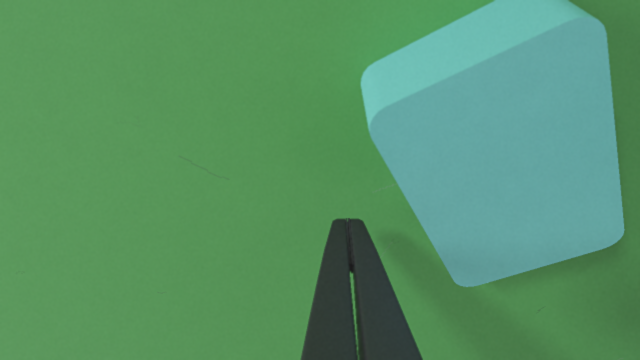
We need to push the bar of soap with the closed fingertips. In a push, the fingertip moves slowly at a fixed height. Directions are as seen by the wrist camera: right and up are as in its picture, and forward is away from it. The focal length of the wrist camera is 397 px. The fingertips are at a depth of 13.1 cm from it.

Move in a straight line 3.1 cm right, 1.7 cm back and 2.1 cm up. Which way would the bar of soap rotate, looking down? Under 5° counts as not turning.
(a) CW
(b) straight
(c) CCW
a
